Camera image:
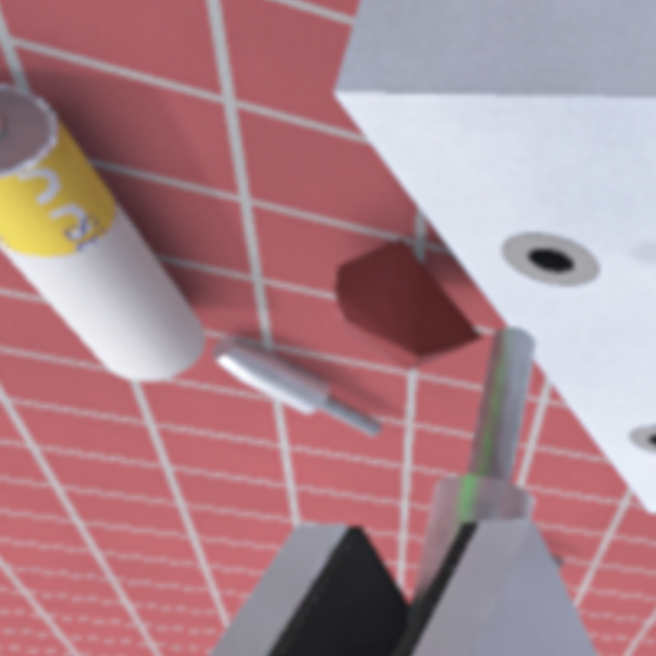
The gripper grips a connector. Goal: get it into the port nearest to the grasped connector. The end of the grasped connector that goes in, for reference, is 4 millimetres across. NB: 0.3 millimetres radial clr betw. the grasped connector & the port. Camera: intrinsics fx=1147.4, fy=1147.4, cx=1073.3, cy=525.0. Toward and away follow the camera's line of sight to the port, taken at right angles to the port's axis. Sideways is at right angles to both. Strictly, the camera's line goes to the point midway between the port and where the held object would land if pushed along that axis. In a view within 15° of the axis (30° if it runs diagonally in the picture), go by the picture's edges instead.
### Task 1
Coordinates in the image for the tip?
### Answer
(516, 333)
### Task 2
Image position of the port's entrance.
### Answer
(551, 260)
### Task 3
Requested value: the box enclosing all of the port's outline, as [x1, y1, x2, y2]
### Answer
[527, 247, 574, 273]
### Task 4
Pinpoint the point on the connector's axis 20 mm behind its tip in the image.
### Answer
(482, 513)
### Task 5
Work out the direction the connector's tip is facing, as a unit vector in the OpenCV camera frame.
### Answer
[-0.02, -0.92, 0.38]
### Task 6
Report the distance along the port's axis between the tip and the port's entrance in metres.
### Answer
0.0088 m
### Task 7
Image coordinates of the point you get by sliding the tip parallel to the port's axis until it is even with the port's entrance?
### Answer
(529, 261)
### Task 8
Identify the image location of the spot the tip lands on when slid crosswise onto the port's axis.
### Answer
(538, 332)
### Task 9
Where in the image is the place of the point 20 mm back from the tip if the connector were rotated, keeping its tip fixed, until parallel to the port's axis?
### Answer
(482, 513)
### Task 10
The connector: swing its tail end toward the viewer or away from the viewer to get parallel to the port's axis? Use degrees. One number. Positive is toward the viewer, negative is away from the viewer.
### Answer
0
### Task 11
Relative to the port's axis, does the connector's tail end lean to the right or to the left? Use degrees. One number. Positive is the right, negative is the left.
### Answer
0
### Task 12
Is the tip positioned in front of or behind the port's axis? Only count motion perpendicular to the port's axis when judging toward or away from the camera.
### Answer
behind
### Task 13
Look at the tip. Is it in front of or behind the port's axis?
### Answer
behind
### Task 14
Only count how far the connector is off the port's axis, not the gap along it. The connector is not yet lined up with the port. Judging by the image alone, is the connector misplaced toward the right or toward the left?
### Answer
Toward the left
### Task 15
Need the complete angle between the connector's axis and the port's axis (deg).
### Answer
0°
